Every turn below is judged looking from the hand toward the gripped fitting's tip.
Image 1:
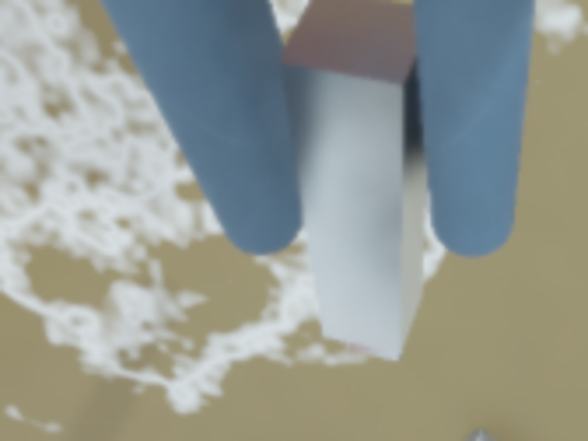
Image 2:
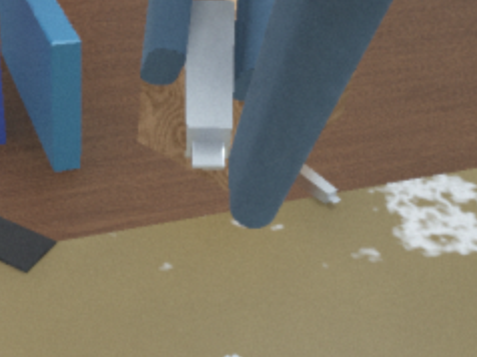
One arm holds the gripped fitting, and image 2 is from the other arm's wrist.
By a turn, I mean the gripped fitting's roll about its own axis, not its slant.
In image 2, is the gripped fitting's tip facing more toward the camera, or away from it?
Toward

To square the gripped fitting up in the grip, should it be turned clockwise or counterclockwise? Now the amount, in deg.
Counterclockwise, 14 degrees

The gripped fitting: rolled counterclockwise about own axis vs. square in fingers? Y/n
No
